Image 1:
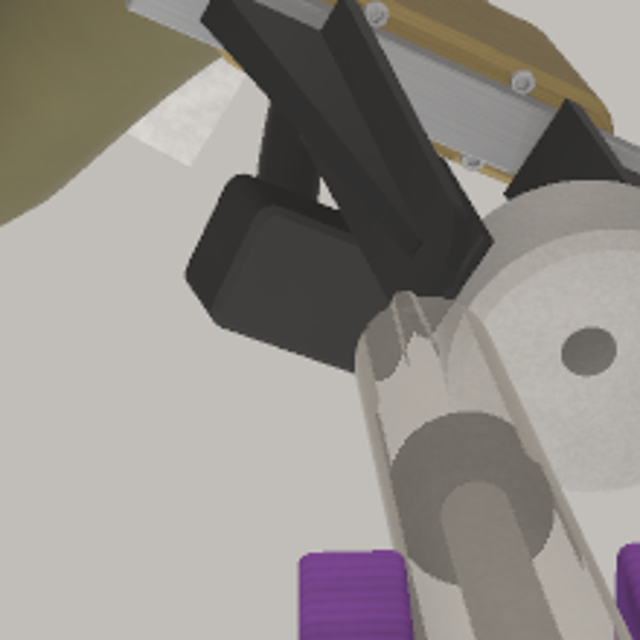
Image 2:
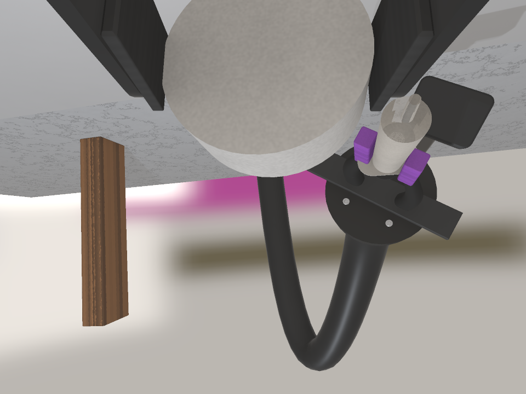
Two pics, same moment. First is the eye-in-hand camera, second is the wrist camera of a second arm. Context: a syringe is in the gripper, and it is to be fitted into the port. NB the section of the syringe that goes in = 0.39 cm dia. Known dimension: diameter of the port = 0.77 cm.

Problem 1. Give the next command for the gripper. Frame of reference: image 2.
Tilt the syringe's rear end 3° left and 9° to the near side, pivoting on its tip. Shift the syringe 31.2 mm left and 7.2 mm to the near side. Then slide it straight in.
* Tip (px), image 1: (404, 302)
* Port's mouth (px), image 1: (589, 351)
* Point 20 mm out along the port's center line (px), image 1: (626, 437)
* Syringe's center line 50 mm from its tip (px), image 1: (470, 497)
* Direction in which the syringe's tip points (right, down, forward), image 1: [-0.06, -0.22, 0.97]
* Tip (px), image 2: (415, 99)
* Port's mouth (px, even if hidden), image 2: (290, 86)
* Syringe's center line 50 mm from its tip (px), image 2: (395, 140)
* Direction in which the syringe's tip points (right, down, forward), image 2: [-0.26, -0.07, -0.96]
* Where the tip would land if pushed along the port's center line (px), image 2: (430, 68)
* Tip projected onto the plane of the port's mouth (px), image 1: (391, 245)
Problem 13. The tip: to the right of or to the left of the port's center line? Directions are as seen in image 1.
Left
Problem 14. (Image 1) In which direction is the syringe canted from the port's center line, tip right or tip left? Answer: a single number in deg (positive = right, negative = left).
-3
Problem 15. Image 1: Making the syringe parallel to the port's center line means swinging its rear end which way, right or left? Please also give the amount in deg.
Left, 3°
